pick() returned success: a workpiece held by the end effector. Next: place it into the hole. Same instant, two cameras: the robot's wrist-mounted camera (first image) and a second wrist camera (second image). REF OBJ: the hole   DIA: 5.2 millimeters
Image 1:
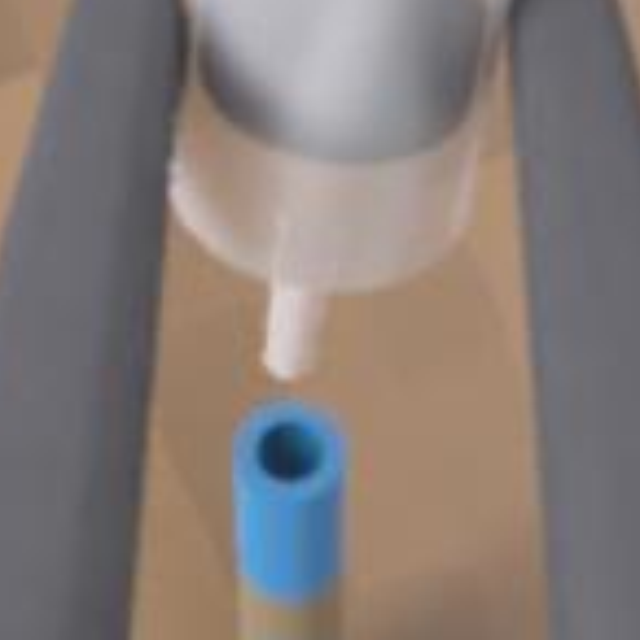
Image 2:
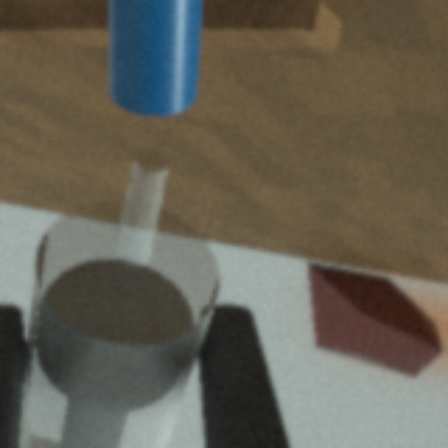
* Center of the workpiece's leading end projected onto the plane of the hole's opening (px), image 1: [289, 437]
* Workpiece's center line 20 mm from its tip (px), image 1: [322, 150]
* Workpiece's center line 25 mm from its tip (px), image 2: [119, 308]

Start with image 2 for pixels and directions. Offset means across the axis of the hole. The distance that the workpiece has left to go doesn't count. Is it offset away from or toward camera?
Away

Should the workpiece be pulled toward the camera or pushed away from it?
pulled
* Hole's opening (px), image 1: [290, 451]

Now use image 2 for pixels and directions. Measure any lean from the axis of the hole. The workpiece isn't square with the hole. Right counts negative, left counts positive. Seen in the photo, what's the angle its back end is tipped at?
7.5°
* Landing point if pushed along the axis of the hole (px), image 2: [153, 84]

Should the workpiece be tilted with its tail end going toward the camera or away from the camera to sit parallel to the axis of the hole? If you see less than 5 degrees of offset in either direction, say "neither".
Toward

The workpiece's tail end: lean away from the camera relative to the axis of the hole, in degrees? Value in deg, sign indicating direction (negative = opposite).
7.6
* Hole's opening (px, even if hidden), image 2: [153, 91]
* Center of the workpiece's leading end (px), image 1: [288, 361]
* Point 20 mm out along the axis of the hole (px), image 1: [287, 278]
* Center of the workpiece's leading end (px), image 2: [151, 161]
